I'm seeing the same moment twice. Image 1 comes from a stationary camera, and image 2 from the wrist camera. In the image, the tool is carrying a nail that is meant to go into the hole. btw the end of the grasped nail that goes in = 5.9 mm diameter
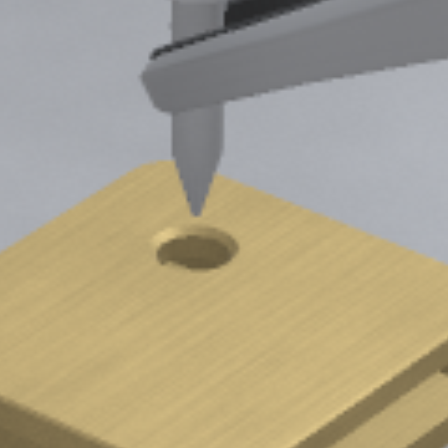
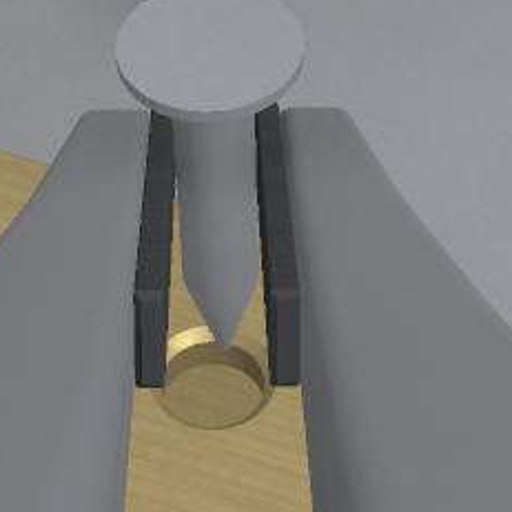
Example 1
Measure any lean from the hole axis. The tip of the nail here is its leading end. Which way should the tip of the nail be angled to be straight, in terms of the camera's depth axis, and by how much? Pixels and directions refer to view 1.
Toward the camera, 2°
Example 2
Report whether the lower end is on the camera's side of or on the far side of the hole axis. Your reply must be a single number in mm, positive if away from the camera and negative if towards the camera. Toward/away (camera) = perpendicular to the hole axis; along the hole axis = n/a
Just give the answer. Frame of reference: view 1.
0.9
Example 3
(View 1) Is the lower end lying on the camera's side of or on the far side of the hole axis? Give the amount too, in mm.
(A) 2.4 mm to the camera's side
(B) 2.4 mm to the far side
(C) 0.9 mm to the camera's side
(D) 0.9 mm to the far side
D
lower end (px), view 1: (196, 215)
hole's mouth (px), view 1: (193, 247)
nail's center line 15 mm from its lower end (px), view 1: (197, 102)
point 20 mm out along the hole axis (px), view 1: (194, 94)
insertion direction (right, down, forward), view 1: [0.05, 0.86, 0.51]
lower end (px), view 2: (224, 346)
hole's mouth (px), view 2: (212, 376)
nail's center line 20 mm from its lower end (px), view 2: (215, 171)
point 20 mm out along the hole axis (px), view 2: (210, 205)
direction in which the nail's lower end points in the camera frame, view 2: [0.03, 0.78, 0.62]
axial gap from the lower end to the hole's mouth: 3.8 mm
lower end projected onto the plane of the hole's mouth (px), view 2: (224, 376)
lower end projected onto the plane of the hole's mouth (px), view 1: (196, 243)
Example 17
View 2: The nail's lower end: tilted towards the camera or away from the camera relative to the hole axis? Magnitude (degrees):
1 deg away
